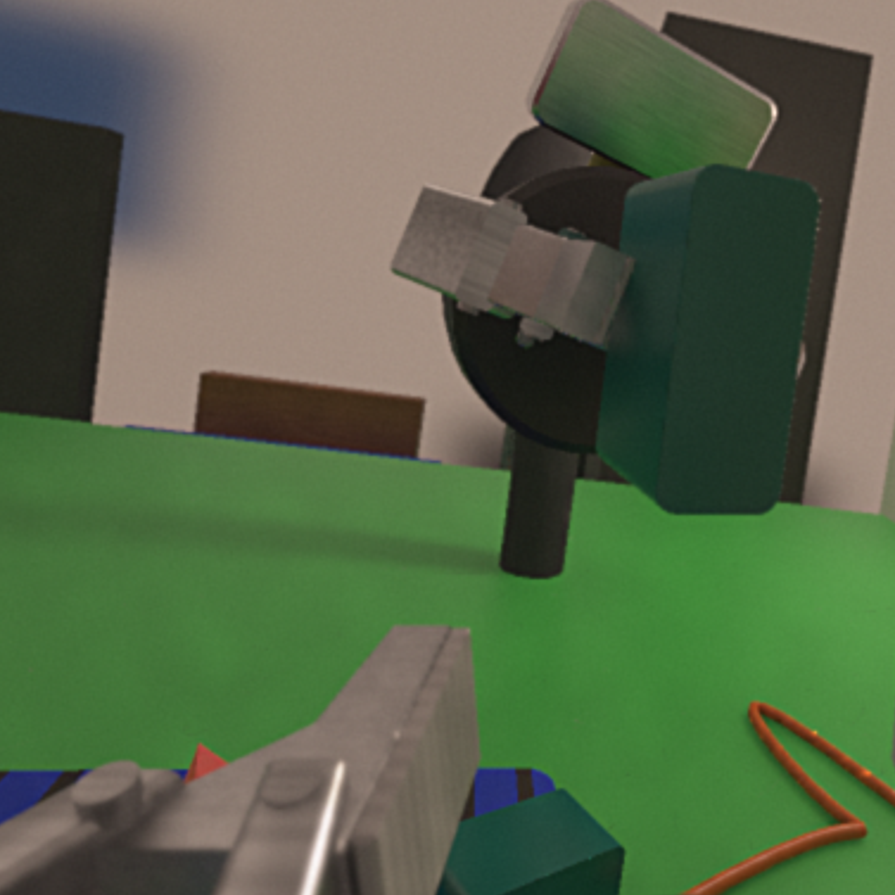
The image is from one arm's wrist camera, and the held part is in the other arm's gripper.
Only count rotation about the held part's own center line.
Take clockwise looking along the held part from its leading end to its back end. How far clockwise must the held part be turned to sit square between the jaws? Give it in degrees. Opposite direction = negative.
16
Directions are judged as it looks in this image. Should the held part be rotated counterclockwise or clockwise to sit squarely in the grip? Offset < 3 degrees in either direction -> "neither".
Clockwise
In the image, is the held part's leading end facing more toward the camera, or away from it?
Toward
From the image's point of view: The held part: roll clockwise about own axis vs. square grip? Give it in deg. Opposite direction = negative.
-16
